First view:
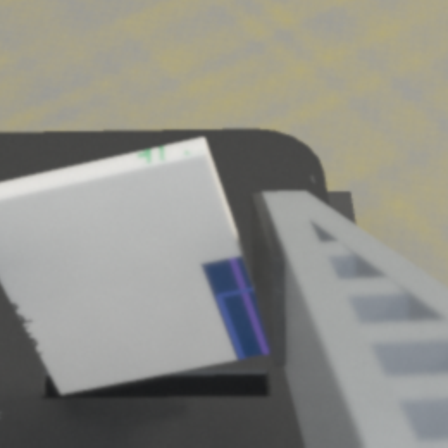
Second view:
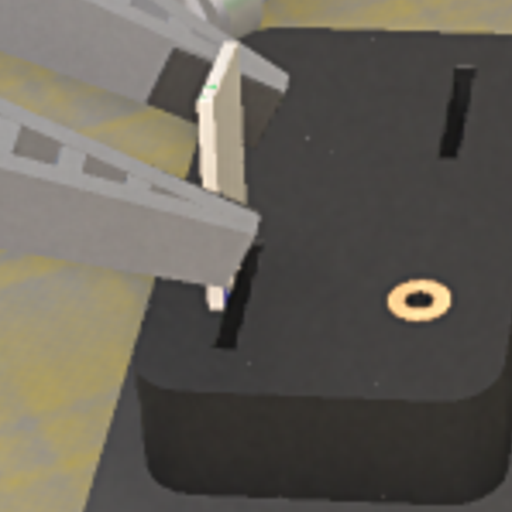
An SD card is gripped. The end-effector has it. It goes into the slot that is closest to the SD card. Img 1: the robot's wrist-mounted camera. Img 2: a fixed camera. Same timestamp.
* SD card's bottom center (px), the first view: (166, 366)
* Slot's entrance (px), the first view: (155, 383)
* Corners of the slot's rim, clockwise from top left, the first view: (45, 374), (265, 371), (267, 394), (44, 395)
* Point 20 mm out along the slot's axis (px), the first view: (153, 267)
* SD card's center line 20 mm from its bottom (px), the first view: (115, 251)
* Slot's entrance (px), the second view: (238, 293)
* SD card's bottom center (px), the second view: (229, 275)
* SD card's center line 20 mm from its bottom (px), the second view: (222, 148)
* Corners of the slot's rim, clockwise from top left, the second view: (243, 241), (262, 242), (234, 347), (214, 347)
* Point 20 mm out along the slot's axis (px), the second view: (227, 185)
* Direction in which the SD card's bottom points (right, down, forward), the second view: [0.01, 0.94, 0.34]
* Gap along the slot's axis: 4 mm
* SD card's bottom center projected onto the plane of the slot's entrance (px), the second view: (231, 298)
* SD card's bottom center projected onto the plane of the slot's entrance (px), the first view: (166, 390)
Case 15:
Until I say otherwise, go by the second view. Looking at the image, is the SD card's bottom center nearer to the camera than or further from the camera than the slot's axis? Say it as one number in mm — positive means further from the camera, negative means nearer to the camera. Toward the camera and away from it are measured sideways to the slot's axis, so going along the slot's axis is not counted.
-1
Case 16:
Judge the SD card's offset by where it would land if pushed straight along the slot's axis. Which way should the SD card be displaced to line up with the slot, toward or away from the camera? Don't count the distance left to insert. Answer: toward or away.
away
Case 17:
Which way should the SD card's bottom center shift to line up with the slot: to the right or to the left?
Right
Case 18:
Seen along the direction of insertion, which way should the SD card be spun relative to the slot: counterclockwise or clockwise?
It should be spun clockwise.
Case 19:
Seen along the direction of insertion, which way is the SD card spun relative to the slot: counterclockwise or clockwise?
It's spun counterclockwise.
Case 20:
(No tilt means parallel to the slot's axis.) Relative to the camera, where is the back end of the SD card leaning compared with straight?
Away from the camera
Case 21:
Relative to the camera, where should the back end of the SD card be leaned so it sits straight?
Toward the camera
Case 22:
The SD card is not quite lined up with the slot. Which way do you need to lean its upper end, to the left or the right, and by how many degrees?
To the left, 3°
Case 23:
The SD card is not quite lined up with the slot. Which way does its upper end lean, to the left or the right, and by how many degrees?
To the right, 3°
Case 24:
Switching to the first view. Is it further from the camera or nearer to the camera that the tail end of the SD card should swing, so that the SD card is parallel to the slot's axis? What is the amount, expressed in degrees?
Further, 1°
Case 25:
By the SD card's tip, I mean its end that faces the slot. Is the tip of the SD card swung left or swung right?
It's swung right.
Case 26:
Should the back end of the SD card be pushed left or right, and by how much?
Right, 14°
